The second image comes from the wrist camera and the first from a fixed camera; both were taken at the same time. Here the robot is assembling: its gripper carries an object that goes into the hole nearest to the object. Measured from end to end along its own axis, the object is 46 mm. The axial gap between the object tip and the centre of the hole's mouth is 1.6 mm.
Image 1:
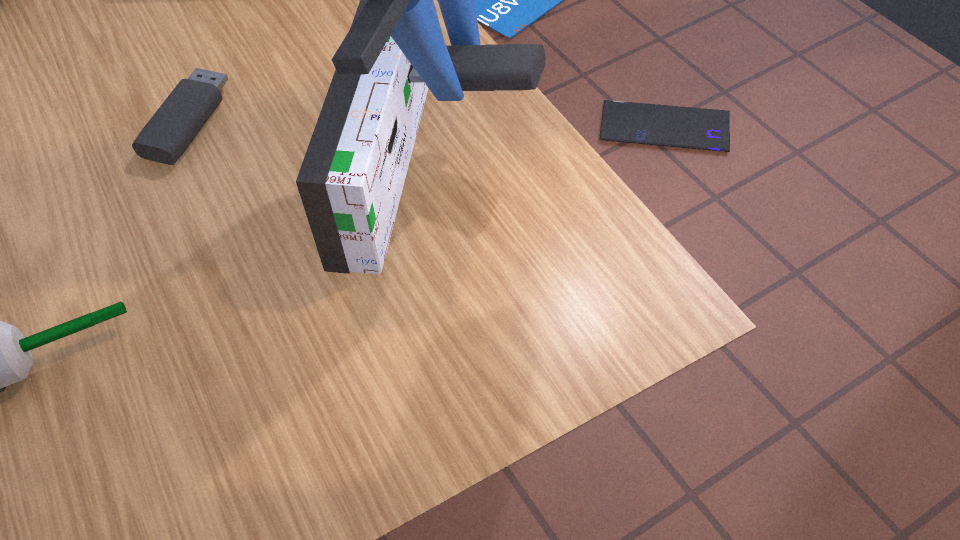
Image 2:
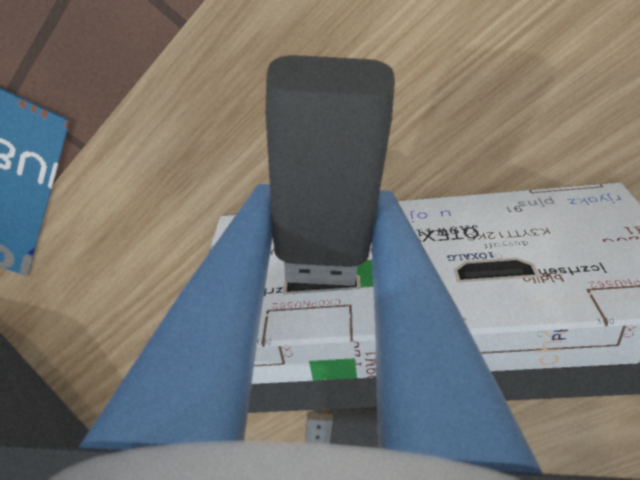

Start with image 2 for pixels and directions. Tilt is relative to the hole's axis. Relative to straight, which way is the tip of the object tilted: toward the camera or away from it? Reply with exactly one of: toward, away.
away
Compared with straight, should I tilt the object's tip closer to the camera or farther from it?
Closer to the camera.
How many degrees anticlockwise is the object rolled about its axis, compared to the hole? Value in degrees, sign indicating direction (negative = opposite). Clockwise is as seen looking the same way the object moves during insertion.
-1.6
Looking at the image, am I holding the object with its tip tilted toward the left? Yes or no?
Yes
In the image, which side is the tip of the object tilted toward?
Left
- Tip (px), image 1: (416, 68)
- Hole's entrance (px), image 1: (411, 68)
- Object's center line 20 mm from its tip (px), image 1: (467, 67)
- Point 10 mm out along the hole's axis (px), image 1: (439, 70)
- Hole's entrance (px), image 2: (321, 281)
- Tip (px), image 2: (320, 275)
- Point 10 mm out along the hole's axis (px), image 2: (315, 243)
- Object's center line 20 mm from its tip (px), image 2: (323, 207)
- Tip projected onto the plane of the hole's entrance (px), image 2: (321, 281)
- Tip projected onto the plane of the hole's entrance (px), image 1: (412, 68)
